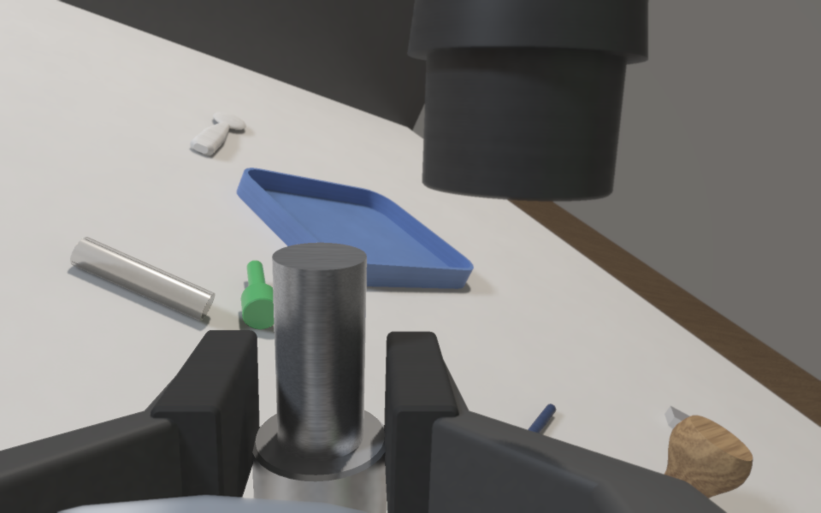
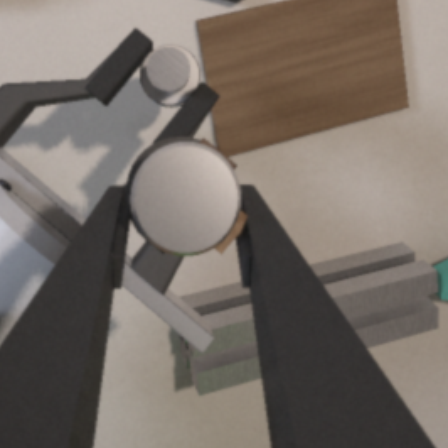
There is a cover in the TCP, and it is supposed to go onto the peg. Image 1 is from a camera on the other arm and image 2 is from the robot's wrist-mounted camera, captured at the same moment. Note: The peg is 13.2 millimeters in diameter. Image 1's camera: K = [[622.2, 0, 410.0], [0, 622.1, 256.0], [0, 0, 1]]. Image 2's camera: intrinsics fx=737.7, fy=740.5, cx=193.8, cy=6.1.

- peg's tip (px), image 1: [319, 255]
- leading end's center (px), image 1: [514, 188]
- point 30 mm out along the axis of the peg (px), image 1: [318, 29]
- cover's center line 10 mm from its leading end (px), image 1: [522, 83]
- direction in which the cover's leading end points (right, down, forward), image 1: [-0.03, 0.97, 0.23]
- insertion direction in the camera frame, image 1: [-0.04, 0.95, 0.30]
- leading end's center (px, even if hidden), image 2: [170, 182]
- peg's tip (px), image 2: [168, 68]
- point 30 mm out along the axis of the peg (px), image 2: [166, 61]
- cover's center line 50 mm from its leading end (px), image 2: [178, 190]
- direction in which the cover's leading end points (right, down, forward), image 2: [-0.06, 0.20, 0.98]
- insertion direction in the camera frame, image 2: [-0.02, 0.15, 0.99]
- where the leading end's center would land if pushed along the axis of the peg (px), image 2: [171, 178]
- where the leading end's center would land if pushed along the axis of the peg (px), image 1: [502, 326]

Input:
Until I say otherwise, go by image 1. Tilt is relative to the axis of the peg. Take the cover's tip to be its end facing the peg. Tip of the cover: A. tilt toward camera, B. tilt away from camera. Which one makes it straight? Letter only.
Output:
B

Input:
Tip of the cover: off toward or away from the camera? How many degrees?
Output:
Toward, 4°

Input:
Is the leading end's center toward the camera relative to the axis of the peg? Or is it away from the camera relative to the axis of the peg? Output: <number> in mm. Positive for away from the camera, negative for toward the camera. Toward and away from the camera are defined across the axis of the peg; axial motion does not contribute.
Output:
-23.2

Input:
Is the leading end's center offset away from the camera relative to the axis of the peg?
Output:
no

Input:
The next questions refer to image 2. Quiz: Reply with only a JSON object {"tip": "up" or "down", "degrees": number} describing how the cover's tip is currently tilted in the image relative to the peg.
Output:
{"tip": "down", "degrees": 3}
